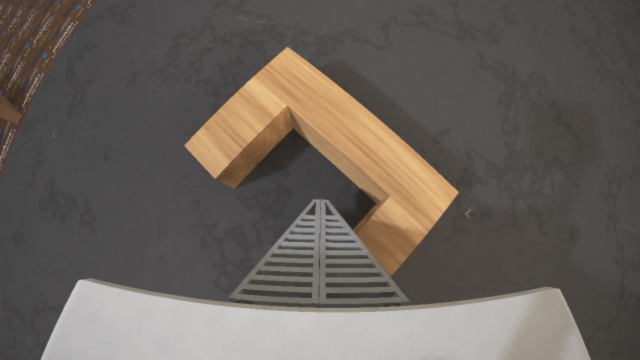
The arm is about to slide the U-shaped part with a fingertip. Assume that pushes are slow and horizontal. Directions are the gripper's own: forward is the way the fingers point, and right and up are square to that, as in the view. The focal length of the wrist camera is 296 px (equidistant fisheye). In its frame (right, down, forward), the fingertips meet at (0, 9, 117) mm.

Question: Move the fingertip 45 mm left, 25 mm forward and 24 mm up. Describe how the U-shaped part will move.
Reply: It slides, and turns clockwise by about 10° (seen from above).

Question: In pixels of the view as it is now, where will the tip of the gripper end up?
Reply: (220, 121)

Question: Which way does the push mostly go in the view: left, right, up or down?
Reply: left

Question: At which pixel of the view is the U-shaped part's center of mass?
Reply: (329, 164)

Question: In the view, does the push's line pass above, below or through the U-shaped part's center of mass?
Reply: Below it

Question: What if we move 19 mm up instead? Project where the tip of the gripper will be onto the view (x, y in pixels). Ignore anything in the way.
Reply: (321, 163)

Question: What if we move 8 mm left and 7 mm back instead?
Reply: (300, 214)

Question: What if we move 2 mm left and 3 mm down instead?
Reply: (316, 210)

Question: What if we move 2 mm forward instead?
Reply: (320, 201)

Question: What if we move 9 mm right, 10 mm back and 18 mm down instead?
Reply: (341, 252)
